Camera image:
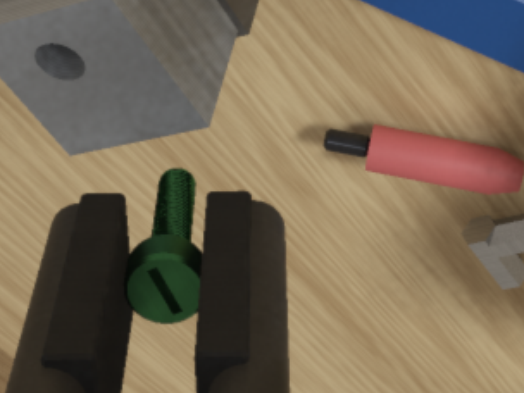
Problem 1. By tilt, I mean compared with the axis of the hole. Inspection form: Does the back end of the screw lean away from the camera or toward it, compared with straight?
The back end leans 27° toward the camera.

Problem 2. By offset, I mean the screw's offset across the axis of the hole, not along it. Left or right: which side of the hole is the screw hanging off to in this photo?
right

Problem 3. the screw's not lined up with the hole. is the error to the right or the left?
to the right

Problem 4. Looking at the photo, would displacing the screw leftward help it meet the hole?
Yes

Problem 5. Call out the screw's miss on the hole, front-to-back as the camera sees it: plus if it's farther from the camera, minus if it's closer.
+15 mm

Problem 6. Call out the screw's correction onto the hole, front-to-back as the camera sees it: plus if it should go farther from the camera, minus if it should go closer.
-15 mm

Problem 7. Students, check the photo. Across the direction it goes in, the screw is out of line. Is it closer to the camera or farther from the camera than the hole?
Farther

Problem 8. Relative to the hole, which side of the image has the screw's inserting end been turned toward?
Left
